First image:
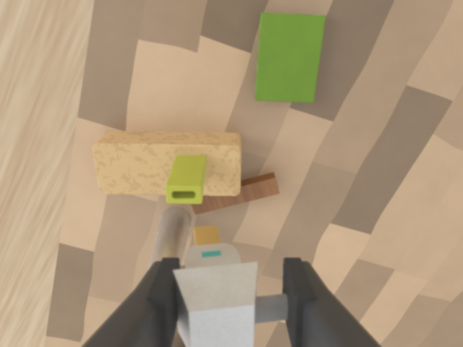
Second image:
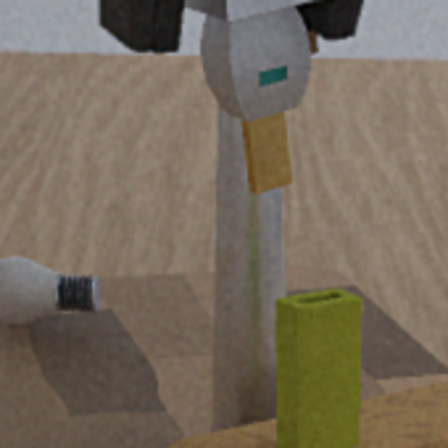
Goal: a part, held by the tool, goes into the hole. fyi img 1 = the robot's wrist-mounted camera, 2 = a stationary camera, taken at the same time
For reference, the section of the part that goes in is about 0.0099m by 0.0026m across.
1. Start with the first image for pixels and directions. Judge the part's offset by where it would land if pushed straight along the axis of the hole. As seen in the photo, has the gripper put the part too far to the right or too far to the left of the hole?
It has put it too far to the right.
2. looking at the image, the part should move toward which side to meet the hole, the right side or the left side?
the left side
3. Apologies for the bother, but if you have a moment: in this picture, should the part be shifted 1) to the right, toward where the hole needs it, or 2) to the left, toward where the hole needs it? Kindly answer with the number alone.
2
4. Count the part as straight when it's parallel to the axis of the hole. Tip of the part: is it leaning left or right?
Left.
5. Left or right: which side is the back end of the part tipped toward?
Right
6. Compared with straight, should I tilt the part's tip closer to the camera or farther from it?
Closer to the camera.
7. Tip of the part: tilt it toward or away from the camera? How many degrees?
Toward, 4°
